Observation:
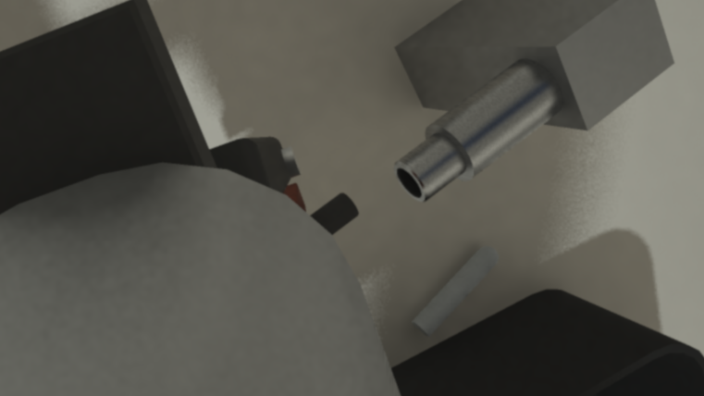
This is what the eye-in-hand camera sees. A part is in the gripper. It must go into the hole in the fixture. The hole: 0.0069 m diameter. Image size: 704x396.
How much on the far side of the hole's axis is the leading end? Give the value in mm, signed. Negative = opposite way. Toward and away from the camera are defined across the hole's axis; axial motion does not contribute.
+4.3
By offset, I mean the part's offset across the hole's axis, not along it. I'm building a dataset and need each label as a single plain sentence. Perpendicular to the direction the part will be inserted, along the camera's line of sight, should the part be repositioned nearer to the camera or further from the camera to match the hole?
It should be repositioned nearer to the camera.
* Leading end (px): (349, 203)
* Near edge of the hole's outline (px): (414, 179)
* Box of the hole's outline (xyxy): [397, 169, 420, 196]
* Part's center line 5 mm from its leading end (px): (331, 217)
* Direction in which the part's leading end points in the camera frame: [0.80, -0.58, 0.17]
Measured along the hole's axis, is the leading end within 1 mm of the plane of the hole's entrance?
No
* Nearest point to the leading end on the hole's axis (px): (365, 215)
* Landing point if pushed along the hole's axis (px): (391, 172)
